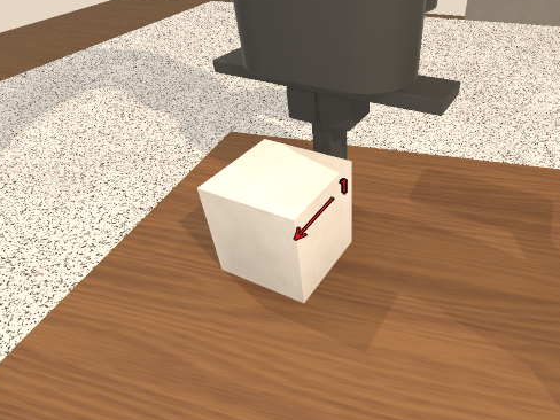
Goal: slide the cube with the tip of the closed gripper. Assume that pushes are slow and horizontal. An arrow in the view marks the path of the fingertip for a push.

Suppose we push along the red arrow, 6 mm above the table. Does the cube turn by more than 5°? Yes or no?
No
